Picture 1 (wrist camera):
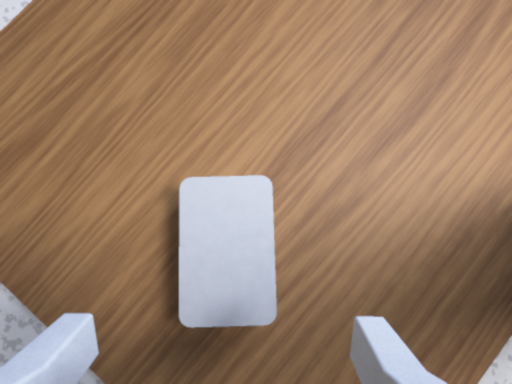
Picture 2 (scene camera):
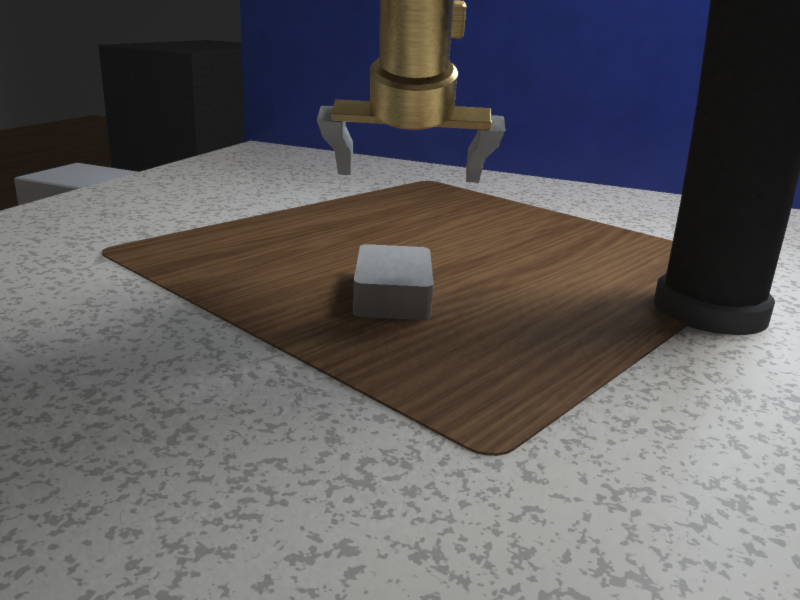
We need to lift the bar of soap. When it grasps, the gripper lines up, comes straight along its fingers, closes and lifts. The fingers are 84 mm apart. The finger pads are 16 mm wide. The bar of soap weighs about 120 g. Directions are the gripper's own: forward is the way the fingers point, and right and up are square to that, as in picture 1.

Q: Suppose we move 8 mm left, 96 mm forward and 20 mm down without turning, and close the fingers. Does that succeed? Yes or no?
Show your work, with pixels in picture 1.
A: Open fingertips: (169, 254) and (289, 255)
Their height above the table: 9 mm
Way in: clear.
The fingers overlap it by 22 mm from their tips.
Width at the pads: 60 mm
Once gripped, the pads press on it head-on.
Weight: about 120 g
Center of mass: (229, 246)
The pads can hold that.
Answer: Yes
